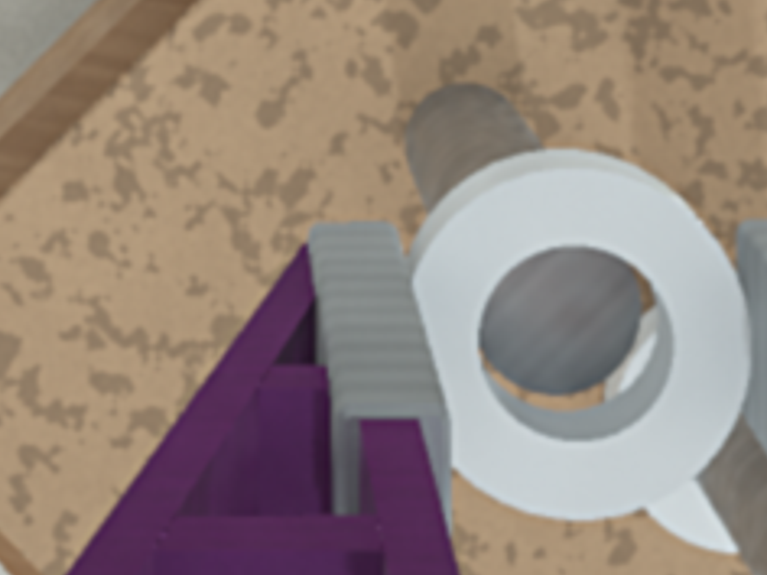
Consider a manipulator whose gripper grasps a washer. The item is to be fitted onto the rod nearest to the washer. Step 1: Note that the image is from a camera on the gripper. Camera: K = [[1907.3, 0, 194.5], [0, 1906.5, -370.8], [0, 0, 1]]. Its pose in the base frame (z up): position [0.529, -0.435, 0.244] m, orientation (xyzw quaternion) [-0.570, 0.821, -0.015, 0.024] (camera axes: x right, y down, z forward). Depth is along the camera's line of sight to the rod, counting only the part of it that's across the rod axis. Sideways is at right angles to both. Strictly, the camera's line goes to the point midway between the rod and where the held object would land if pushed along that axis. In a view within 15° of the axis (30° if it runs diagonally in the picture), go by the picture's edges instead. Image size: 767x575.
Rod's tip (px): (555,308)
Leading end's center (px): (563,316)
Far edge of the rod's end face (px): (597,385)
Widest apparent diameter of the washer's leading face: 338 px
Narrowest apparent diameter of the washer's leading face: 329 px
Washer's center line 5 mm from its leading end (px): (574,340)
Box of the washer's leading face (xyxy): [397, 149, 729, 483]
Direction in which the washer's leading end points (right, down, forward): [0.04, 0.03, 1.00]
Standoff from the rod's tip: 2.0 mm
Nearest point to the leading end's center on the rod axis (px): (559,316)
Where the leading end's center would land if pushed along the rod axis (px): (558,307)
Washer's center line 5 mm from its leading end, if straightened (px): (575,338)

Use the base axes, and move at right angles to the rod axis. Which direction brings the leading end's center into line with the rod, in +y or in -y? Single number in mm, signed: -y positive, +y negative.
-0.2

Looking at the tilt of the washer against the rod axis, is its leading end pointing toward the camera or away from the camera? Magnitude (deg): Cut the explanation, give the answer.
1° toward

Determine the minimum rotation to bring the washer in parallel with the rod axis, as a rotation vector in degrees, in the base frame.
[1, 1, 0]

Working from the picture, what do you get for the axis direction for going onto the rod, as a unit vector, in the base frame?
[0.00, 0.00, -1.00]

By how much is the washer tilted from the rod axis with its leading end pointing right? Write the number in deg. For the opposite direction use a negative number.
1
